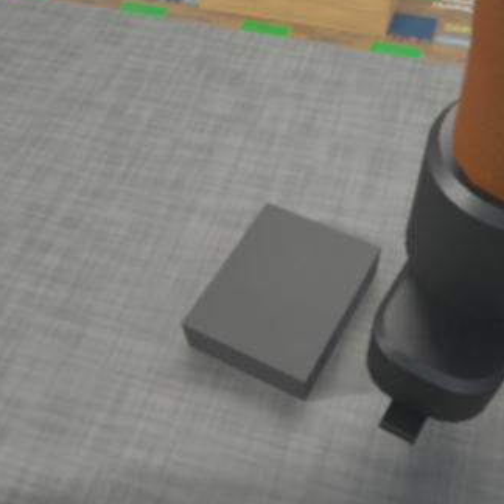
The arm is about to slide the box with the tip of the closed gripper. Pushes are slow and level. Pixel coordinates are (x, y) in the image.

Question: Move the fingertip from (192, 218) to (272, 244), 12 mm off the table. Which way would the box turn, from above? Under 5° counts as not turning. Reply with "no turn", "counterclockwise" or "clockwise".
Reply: clockwise
